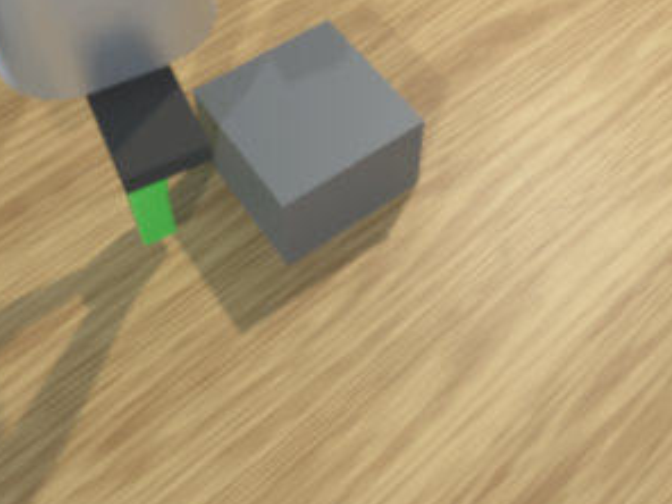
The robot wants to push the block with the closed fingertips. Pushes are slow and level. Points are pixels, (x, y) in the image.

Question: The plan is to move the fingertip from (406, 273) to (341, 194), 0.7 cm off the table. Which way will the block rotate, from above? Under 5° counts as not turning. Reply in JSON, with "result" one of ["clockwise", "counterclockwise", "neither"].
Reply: {"result": "neither"}
